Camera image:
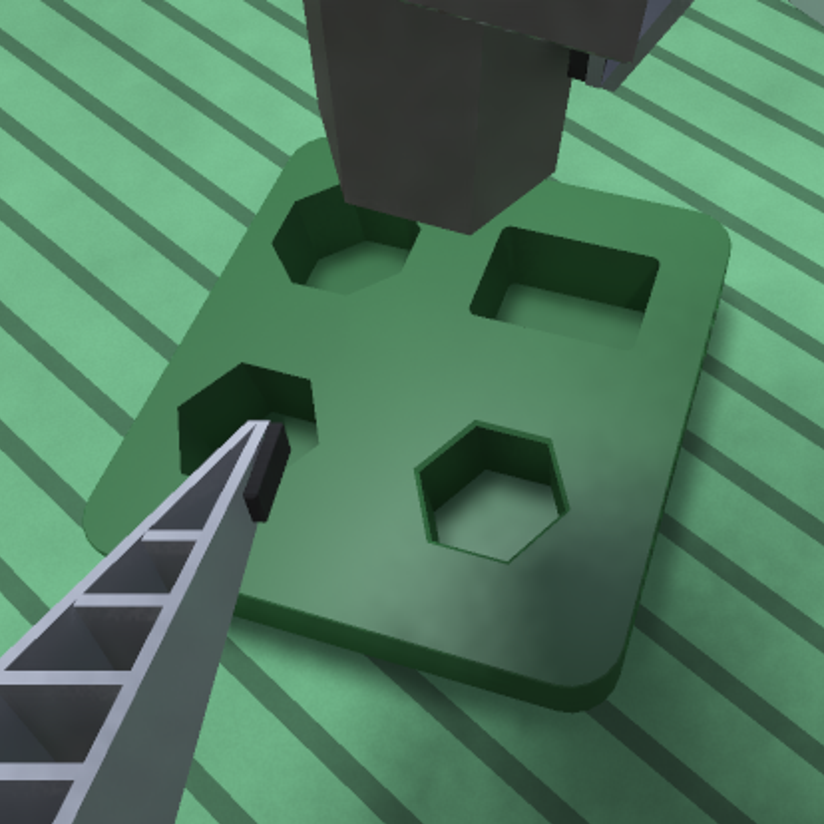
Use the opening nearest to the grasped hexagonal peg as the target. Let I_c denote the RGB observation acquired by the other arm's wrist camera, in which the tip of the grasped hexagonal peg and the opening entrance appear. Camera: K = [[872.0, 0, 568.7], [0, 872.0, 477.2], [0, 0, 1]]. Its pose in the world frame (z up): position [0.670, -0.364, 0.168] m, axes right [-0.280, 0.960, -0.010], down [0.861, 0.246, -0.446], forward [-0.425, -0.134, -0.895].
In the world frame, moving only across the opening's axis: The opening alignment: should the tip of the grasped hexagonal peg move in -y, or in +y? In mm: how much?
+y, 0.2 mm

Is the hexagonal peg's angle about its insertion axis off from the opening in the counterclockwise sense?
Yes.

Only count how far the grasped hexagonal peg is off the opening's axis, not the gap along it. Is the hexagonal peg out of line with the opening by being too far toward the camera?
No

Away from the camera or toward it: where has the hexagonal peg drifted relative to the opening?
Away from it

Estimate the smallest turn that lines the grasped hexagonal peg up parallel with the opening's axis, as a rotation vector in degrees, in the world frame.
[9, 0, 0]

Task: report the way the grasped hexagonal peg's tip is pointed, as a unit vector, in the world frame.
[0.00, -0.16, -0.99]

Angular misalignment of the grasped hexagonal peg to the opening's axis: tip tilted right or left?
Left

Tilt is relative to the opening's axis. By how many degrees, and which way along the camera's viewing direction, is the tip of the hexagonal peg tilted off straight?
4° away from the camera

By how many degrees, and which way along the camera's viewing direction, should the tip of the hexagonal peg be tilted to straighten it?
4° toward the camera

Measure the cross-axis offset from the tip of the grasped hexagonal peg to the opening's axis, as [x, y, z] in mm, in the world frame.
[5.0, 0.2, 0.0]
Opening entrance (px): [490, 489]
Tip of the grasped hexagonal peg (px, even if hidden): [437, 146]
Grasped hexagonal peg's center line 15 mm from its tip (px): [438, 47]
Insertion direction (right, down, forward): [0.01, 0.45, 0.90]
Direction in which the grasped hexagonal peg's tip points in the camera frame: [-0.14, 0.40, 0.90]
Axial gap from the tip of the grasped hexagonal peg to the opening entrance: 91.1 mm
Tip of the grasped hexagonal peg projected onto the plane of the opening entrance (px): [497, 469]
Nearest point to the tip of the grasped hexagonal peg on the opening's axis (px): [425, 175]
